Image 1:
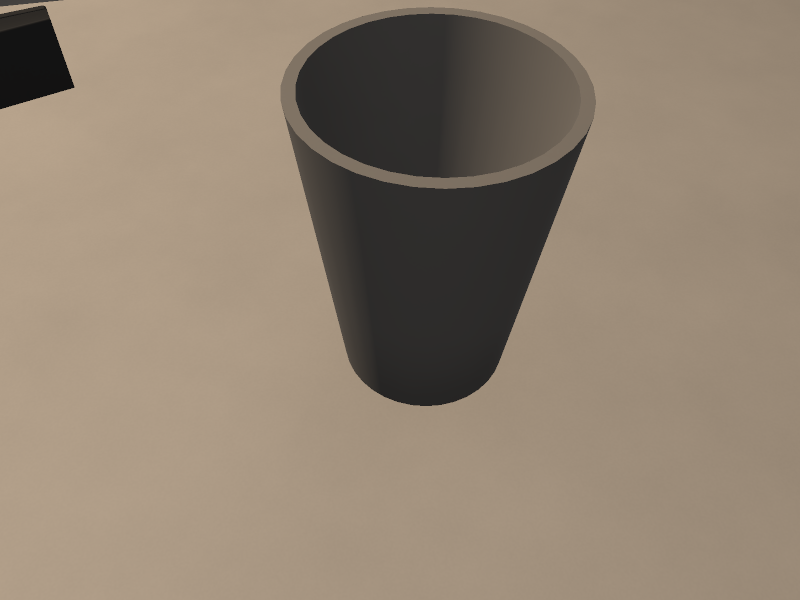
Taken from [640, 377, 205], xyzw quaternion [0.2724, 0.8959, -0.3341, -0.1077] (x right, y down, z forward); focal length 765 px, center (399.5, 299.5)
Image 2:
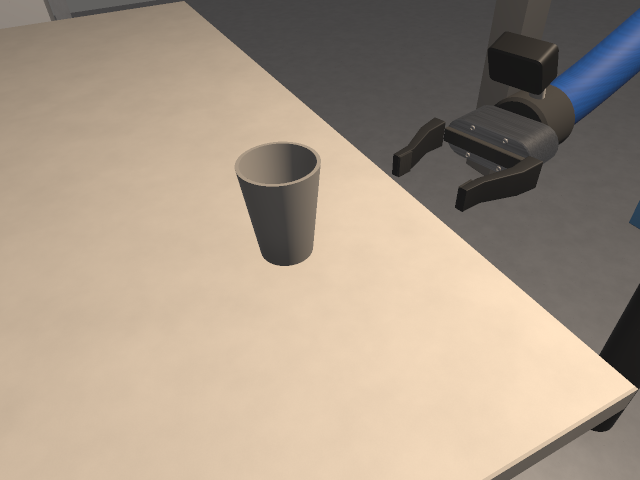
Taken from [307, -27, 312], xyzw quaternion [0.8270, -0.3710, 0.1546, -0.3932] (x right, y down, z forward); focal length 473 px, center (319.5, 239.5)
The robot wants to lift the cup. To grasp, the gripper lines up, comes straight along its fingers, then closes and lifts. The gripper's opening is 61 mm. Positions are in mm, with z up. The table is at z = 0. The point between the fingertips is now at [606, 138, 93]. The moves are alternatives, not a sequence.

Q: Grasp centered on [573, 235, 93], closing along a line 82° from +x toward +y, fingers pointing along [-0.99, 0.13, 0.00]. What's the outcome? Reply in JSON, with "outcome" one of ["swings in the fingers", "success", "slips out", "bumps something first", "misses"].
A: {"outcome": "slips out"}

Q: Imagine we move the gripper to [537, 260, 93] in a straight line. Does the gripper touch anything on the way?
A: Yes.

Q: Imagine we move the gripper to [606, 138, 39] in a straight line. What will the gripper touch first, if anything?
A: Nothing

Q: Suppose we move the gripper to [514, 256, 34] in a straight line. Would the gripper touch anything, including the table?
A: Yes.

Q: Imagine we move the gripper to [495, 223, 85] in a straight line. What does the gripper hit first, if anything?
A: The cup
